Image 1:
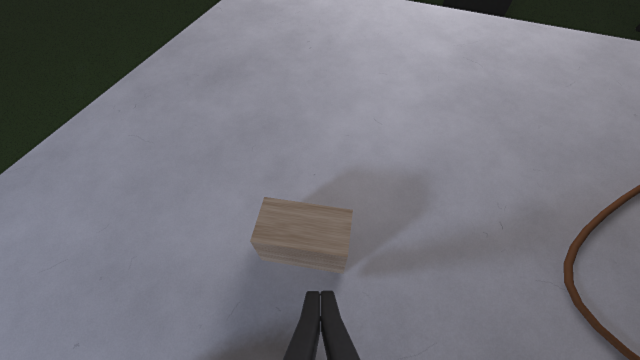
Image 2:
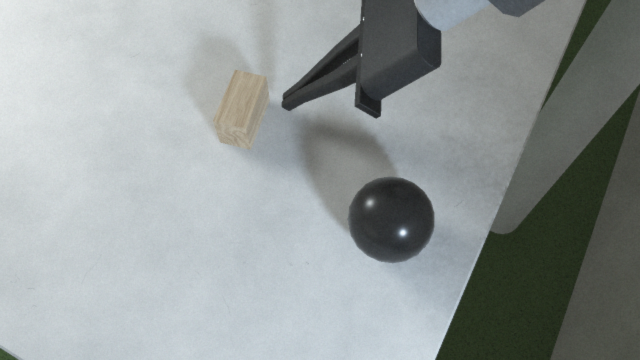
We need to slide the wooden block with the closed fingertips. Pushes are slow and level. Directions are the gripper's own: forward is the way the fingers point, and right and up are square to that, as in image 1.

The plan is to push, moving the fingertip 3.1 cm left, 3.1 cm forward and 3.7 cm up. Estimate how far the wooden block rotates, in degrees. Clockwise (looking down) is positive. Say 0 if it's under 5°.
33
